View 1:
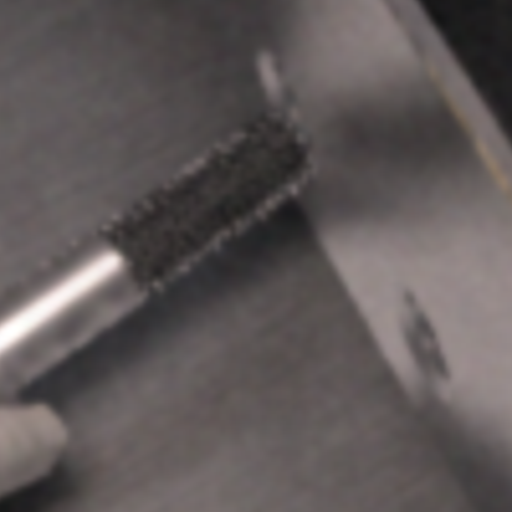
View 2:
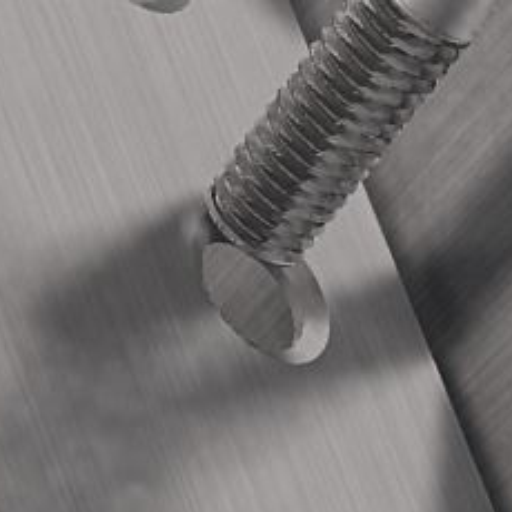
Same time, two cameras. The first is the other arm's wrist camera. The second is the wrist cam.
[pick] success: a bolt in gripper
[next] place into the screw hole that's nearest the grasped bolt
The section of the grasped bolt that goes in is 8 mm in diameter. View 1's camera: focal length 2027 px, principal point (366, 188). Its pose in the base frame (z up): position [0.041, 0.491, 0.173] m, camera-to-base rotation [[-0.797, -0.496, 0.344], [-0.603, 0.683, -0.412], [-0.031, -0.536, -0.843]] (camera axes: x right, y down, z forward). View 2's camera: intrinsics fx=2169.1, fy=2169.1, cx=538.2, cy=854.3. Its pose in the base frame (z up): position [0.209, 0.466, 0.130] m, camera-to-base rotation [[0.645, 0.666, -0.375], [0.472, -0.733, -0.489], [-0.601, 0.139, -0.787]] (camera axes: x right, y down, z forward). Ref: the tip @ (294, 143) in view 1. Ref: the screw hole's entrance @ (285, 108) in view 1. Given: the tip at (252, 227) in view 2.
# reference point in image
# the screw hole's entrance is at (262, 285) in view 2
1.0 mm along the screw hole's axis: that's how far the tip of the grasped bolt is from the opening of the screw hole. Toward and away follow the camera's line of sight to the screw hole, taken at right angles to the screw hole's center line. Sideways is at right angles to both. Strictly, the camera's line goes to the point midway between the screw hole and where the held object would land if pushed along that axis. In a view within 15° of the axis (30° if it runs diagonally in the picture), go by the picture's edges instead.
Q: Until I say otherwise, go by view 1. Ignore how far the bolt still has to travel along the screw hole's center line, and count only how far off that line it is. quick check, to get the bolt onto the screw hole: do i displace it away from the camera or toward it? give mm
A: away from the camera, 2.1 mm
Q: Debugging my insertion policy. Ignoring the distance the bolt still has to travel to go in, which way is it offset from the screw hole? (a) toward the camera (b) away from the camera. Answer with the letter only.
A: a
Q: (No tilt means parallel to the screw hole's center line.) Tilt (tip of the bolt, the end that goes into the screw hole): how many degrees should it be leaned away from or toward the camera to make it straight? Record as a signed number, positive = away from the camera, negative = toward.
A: -7°
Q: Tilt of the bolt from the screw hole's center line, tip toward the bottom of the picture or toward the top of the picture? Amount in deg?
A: Up, 11°
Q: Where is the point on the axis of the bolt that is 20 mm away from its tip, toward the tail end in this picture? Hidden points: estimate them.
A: (117, 266)
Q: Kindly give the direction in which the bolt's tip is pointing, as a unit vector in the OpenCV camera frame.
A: [0.77, -0.55, 0.31]
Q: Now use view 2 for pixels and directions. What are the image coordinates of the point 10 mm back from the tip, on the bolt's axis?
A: (334, 118)
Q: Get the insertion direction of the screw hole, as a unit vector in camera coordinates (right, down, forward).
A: [-0.71, 0.36, 0.61]
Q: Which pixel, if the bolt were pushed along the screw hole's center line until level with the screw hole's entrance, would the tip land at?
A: (243, 234)
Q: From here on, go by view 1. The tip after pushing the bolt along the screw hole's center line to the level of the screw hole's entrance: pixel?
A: (303, 139)
